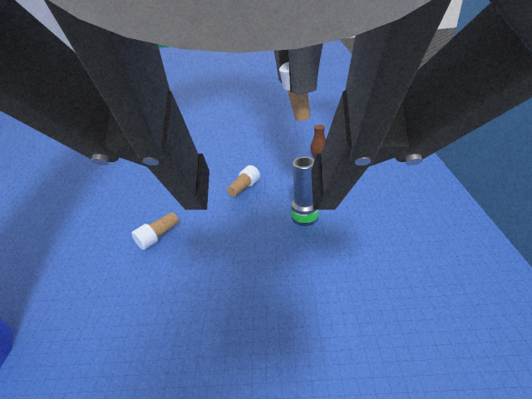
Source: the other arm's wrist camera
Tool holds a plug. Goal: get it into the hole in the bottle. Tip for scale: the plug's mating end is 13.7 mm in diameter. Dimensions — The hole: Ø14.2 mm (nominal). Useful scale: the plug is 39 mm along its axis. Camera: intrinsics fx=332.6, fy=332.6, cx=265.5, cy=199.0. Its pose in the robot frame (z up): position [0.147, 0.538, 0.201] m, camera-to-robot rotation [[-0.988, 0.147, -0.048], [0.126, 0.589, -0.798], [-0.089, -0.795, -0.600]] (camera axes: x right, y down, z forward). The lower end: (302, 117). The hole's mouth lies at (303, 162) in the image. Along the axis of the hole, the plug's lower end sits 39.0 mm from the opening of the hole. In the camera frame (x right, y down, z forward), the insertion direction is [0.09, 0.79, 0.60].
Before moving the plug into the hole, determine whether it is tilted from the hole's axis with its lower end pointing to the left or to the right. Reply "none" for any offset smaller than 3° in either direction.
right
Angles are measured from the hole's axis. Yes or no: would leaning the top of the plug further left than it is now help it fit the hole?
no
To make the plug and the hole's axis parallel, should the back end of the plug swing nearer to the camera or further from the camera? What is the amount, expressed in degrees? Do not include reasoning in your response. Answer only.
4° further
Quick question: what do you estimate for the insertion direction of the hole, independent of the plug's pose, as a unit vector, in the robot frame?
[0.00, 0.00, -1.00]
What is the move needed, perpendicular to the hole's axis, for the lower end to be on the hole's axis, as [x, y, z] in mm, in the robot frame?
[0.0, -0.1, 0.0]
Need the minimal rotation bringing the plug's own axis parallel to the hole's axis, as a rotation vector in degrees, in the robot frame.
[2, -9, 0]
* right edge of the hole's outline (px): (312, 161)
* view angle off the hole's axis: 59°
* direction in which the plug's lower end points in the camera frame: [0.24, 0.74, 0.62]
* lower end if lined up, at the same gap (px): (302, 117)
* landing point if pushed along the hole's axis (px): (303, 162)
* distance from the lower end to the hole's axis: 0.1 mm
